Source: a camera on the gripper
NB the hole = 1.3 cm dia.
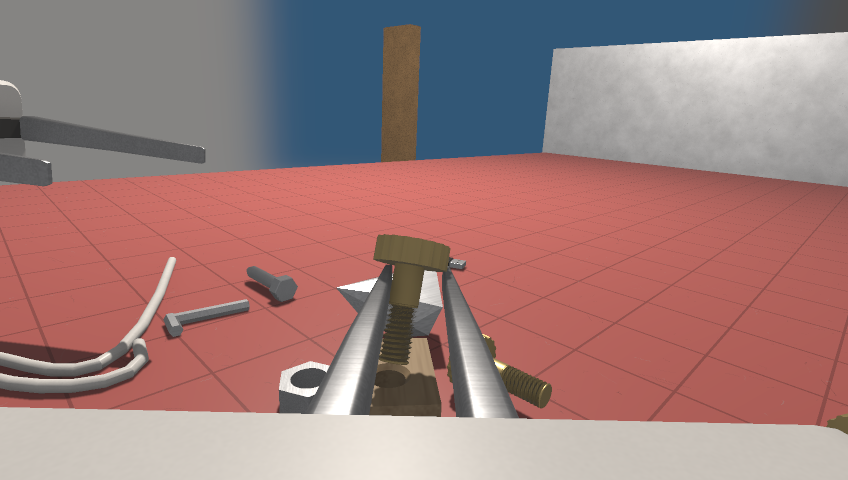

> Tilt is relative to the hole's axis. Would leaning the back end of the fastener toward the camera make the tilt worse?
No

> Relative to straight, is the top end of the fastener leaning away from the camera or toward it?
It leans 23 degrees away from the camera.

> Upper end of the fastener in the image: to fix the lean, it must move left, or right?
left

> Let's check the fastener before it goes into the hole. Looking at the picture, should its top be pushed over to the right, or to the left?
Left

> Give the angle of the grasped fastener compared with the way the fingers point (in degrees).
113°

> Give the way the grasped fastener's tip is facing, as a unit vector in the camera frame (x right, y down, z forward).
[-0.16, 0.98, -0.14]

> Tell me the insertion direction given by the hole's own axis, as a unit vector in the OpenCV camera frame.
[-0.05, 0.96, 0.27]

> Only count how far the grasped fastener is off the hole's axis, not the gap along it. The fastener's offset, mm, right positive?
1.6 mm

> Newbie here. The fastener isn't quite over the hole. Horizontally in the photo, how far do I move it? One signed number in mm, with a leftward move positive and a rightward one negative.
+1.6 mm

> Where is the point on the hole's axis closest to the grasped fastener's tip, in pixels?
[389, 361]

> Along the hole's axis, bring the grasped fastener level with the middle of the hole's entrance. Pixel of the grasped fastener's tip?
[393, 375]

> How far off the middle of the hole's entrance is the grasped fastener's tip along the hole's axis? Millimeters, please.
5.6 mm

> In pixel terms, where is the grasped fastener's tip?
[393, 361]

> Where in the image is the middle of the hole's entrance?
[388, 374]
